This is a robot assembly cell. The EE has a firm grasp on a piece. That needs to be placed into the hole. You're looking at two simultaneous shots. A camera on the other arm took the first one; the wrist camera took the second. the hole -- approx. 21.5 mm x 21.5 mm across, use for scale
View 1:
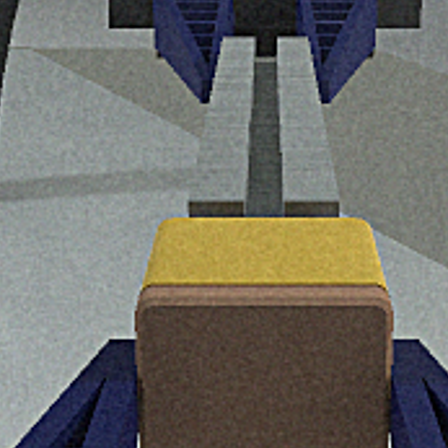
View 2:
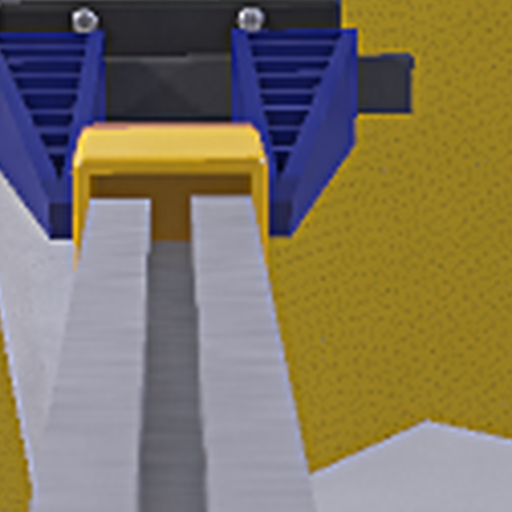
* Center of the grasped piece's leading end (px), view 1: x=263, y=271
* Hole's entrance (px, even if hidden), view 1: x=264, y=316
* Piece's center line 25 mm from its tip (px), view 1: x=264, y=212
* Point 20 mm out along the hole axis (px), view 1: x=264, y=258
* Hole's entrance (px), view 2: x=171, y=252
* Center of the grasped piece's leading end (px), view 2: x=171, y=276
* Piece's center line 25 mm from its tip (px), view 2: x=172, y=332
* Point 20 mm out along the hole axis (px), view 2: x=171, y=292
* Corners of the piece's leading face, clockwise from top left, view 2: x=90, y=198, x=251, y=197, x=251, y=351, x=94, y=353
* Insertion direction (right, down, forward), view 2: [-0.01, -0.31, 0.95]
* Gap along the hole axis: 14 mm
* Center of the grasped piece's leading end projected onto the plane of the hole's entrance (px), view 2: x=171, y=249
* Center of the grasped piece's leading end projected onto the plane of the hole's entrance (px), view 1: x=263, y=313

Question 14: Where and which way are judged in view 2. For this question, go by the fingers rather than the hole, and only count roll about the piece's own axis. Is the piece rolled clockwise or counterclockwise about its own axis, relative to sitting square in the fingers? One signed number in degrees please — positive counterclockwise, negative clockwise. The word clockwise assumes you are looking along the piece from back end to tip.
0

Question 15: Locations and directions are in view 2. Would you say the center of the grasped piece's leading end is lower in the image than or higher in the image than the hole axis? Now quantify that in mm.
0 mm

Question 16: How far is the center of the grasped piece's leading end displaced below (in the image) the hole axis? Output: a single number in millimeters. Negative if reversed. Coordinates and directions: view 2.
0
